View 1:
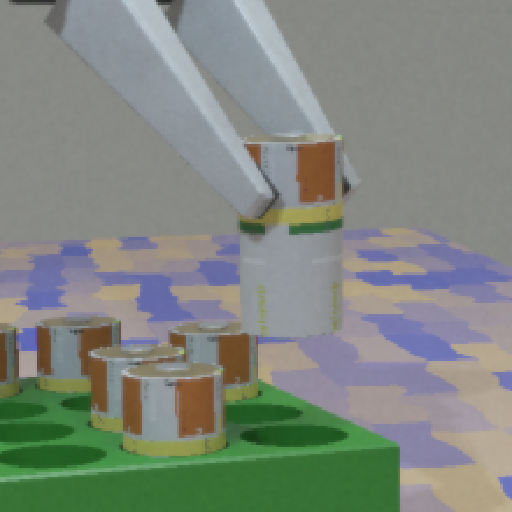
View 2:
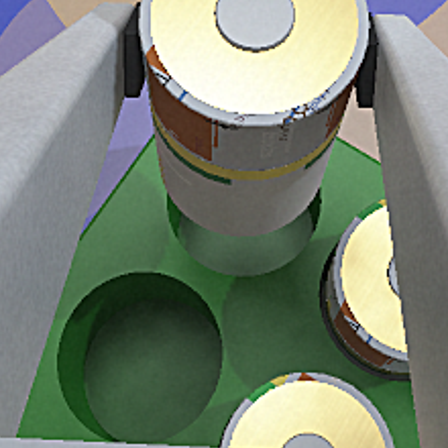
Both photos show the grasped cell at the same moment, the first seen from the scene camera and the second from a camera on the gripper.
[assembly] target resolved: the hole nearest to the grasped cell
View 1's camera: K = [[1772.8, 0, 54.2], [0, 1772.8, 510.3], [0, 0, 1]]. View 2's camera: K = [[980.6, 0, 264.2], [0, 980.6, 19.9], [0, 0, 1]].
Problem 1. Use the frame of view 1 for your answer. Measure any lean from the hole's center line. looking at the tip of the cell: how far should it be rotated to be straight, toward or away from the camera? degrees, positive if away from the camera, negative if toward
-3°
